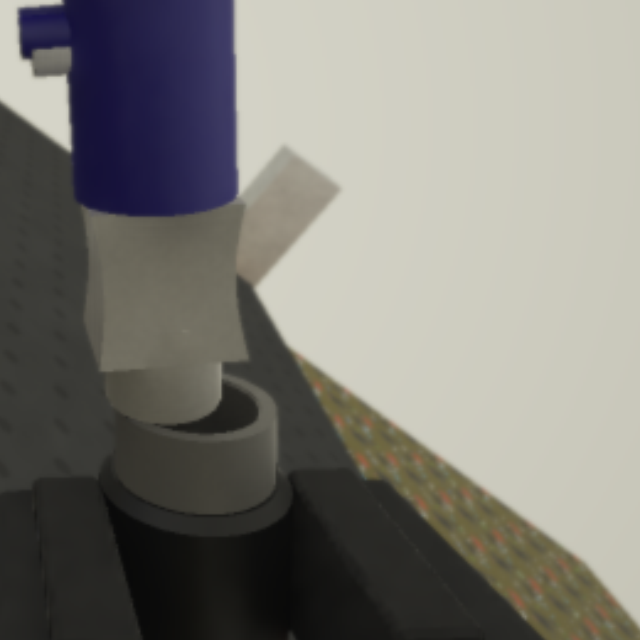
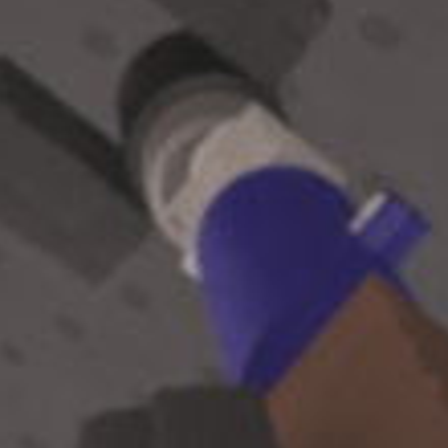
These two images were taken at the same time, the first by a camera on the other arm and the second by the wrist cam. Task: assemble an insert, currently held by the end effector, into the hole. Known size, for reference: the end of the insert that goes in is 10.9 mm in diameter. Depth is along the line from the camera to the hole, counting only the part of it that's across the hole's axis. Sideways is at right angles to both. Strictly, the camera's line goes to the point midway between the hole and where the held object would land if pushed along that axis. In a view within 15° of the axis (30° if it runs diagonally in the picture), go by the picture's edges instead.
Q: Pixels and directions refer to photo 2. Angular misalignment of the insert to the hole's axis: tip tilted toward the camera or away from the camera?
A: Away

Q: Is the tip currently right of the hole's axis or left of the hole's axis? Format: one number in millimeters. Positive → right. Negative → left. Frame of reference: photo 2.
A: 2.7
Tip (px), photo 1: [162, 394]
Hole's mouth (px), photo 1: [193, 401]
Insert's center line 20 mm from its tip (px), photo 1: [154, 193]
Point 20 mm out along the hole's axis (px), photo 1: [194, 196]
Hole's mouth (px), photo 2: [223, 187]
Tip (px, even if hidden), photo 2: [245, 171]
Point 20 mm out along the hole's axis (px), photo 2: [256, 281]
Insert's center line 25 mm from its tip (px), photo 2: [290, 270]
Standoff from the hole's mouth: 0.5 mm
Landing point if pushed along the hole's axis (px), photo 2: [244, 169]
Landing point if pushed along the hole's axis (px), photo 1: [162, 400]

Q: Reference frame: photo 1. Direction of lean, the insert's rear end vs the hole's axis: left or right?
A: Left

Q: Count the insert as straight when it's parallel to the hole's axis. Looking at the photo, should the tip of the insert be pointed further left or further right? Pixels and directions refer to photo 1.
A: It should be pointed further left.
